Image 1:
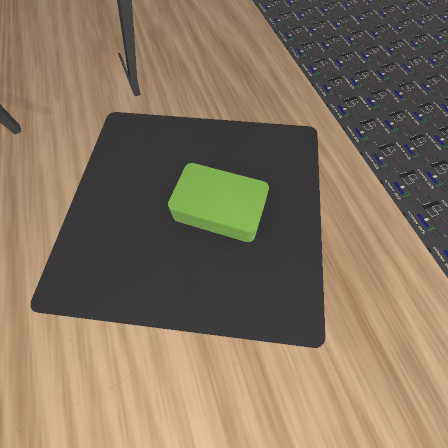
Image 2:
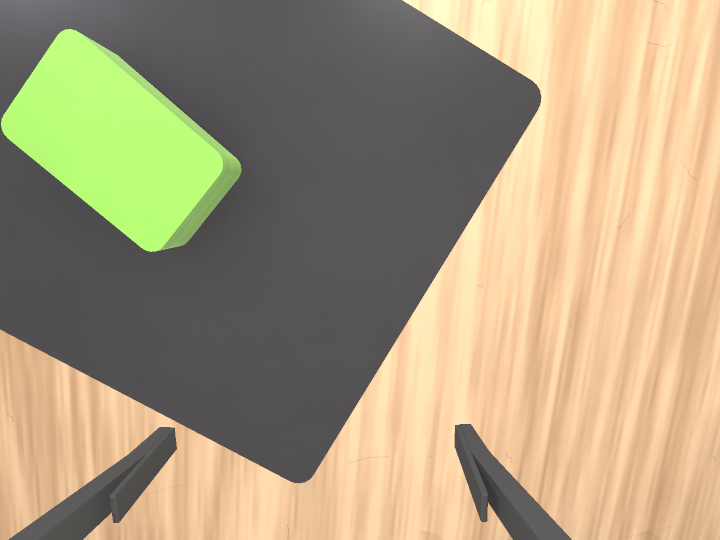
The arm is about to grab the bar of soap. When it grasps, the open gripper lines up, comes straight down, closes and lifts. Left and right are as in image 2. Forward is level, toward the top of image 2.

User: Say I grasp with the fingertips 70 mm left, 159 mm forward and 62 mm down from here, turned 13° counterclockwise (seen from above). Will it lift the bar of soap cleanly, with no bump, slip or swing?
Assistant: No
